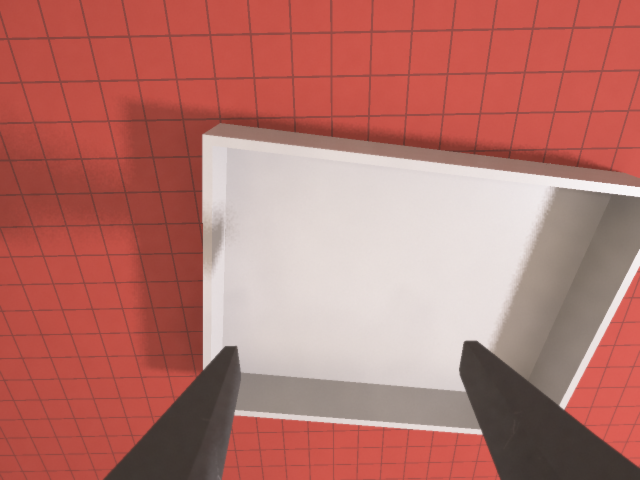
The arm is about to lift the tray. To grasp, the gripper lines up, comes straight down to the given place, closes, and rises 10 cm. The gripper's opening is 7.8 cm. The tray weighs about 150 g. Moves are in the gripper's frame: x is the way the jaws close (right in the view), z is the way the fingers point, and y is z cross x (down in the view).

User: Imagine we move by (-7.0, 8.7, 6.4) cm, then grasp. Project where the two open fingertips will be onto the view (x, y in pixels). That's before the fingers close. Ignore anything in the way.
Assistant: (156, 402) and (288, 399)

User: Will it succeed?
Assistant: No

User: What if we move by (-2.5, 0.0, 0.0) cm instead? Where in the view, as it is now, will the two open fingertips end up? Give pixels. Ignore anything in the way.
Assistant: (168, 362) and (390, 357)

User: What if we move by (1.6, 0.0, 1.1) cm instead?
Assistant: (286, 339) and (492, 334)
